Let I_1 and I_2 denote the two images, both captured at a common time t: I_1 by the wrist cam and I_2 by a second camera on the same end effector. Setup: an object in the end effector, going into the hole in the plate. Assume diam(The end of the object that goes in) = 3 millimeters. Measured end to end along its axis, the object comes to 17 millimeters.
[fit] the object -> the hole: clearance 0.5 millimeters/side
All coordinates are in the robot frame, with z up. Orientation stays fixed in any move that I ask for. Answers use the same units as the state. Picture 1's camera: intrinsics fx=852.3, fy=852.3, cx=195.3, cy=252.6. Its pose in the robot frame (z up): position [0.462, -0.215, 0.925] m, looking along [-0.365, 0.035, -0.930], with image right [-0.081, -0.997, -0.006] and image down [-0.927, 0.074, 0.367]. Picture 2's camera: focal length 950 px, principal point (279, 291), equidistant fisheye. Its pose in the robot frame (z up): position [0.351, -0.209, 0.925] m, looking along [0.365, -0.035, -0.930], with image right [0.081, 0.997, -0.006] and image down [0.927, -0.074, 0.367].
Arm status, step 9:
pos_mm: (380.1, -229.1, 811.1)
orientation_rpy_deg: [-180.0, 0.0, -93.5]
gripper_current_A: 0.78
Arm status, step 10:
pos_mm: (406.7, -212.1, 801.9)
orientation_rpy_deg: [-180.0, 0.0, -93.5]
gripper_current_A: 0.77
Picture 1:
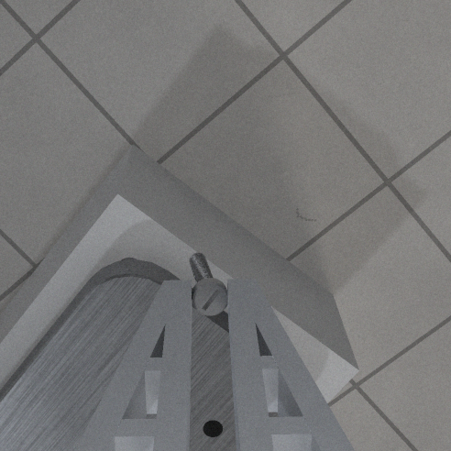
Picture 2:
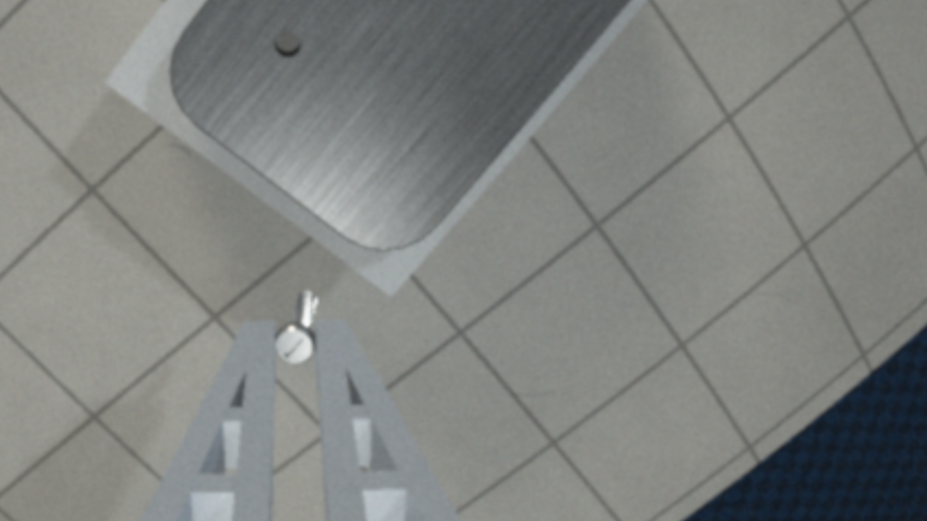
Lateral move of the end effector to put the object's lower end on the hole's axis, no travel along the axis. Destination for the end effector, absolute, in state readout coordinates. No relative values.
(368.0, -212.0, 801.9)
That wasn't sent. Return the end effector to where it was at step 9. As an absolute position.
(380.1, -229.1, 811.1)
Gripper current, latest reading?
0.77 A
